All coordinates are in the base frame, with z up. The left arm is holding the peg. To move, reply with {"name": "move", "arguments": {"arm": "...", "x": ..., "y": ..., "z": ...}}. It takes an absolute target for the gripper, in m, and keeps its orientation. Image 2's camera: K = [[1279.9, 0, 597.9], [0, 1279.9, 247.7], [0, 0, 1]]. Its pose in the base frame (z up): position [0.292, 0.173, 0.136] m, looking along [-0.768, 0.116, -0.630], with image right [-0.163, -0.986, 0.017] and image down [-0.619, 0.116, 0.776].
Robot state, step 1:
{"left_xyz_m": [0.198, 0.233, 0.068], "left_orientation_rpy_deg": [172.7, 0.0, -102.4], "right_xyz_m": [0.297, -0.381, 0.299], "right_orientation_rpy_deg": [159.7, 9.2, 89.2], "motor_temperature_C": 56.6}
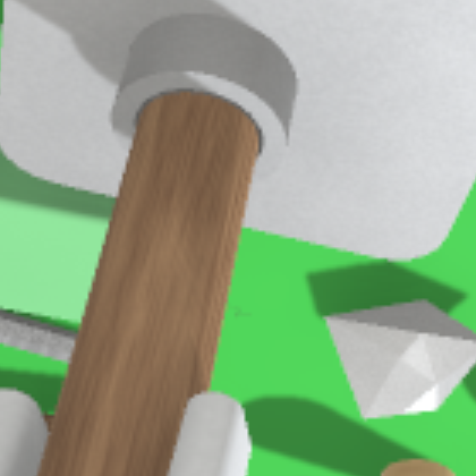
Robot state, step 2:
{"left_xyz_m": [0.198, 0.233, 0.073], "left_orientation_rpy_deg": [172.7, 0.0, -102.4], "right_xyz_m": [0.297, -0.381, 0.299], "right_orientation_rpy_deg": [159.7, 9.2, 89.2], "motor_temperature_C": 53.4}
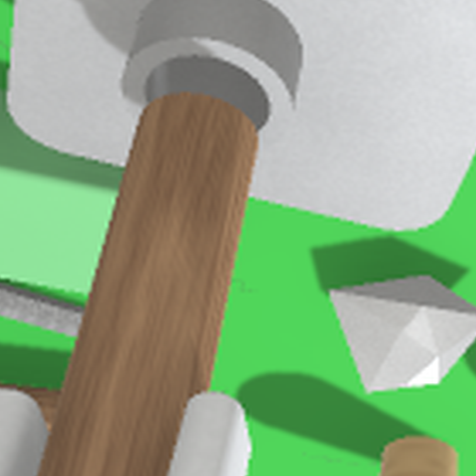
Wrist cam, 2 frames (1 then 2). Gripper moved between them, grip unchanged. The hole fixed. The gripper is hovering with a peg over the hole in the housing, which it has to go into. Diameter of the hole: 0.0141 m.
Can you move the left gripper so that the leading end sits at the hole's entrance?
{"name": "move", "arguments": {"arm": "left", "x": 0.198, "y": 0.233, "z": 0.067}}
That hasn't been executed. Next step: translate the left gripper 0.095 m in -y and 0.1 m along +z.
{"name": "move", "arguments": {"arm": "left", "x": 0.198, "y": 0.138, "z": 0.173}}
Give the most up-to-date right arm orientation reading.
[159.7, 9.2, 89.2]
